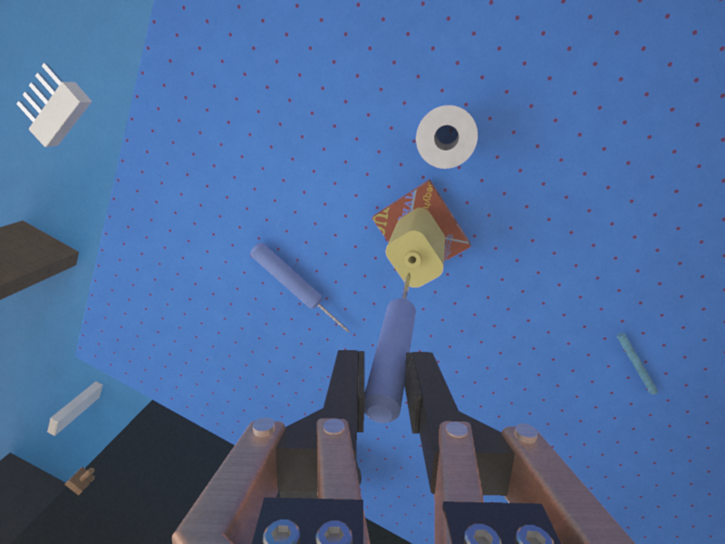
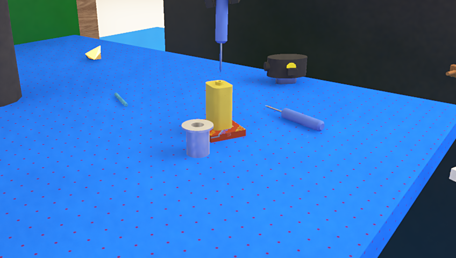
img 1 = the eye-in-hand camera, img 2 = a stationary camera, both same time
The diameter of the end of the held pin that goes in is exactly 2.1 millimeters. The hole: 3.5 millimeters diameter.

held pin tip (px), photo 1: (409, 272)
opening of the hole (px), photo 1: (412, 260)
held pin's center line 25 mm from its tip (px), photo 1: (402, 304)
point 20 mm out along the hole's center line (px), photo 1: (408, 278)
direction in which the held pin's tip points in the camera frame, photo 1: [0.20, -0.48, 0.85]
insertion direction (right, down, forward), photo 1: [0.20, -0.39, 0.90]
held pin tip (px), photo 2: (220, 72)
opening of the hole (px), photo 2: (219, 81)
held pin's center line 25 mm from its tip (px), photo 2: (221, 45)
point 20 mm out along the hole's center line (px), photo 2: (219, 60)
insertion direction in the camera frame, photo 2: [-0.01, 0.93, 0.38]
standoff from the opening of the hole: 8 mm
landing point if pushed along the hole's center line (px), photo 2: (220, 80)
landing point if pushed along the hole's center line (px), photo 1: (410, 266)

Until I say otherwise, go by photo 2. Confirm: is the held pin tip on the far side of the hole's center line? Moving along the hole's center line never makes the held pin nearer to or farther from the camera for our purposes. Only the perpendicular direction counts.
yes

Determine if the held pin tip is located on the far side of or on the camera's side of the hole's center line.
far side

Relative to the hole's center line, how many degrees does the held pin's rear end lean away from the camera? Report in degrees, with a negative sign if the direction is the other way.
6

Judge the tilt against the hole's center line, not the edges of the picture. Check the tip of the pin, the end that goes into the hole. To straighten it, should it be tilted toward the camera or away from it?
Away from it

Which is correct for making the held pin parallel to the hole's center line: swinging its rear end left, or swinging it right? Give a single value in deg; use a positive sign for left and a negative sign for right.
1
